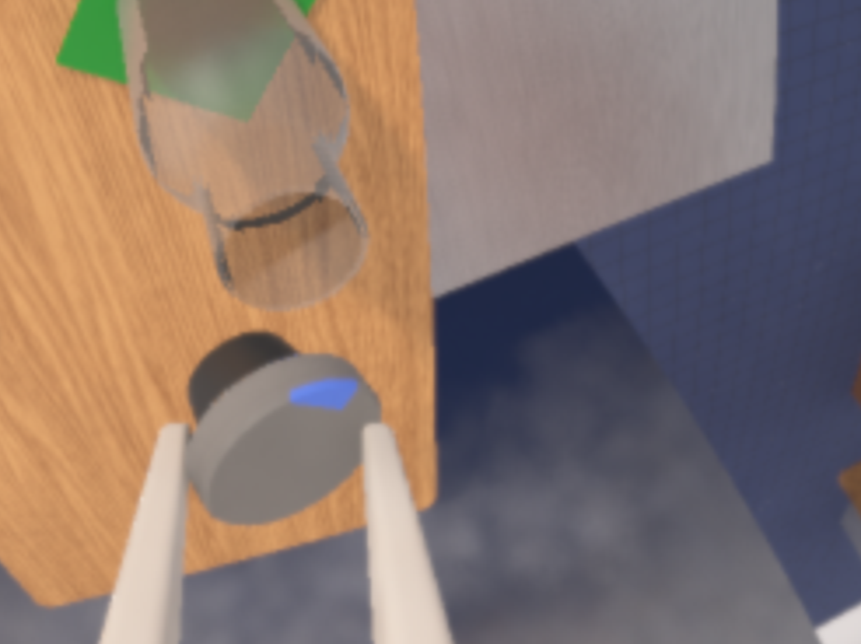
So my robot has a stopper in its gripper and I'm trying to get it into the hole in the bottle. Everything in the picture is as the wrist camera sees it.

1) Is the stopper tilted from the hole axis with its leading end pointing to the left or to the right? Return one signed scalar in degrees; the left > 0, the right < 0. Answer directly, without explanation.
+16
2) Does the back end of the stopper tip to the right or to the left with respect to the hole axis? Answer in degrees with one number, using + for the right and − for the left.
+16
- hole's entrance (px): (293, 252)
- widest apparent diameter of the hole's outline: 143 px
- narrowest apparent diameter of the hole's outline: 109 px
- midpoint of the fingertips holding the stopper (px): (276, 431)
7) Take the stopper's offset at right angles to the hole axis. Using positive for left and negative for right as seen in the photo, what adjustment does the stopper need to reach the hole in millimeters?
-16.6 mm
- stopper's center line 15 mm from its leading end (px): (276, 429)
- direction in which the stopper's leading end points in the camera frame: [-0.47, -0.68, 0.57]
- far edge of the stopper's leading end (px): (250, 407)
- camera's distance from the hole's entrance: 15.7 cm
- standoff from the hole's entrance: 11.6 mm
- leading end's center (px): (239, 375)
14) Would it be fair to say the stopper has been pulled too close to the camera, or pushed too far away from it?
pushed
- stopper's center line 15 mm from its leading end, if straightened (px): (254, 434)
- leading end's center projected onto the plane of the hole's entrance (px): (229, 334)
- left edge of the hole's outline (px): (224, 273)
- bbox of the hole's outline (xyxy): [222, 192, 362, 306]
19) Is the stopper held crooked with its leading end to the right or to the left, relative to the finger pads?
left
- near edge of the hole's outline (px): (279, 196)
